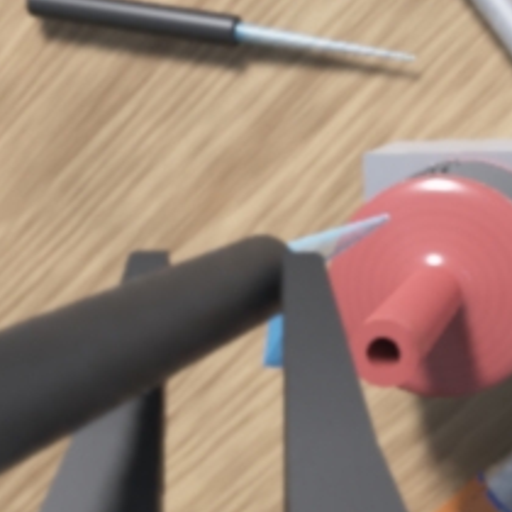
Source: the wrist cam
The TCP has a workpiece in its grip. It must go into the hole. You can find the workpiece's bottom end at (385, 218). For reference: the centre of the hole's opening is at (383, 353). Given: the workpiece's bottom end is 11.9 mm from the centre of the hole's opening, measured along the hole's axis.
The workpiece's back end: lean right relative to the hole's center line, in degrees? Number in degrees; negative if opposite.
-4
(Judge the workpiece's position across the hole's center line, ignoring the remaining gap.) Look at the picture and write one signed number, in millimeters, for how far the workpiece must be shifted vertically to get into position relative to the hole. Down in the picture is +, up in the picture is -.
+24.6 mm
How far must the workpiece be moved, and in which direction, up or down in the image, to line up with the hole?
24.6 mm down
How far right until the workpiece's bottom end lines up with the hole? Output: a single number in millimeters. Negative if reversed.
-2.1
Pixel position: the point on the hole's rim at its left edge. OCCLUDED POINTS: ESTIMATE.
(365, 352)
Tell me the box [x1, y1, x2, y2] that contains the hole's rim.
[366, 336, 400, 370]
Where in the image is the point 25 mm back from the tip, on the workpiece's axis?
(337, 241)
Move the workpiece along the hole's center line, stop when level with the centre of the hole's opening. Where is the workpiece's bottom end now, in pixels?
(399, 209)
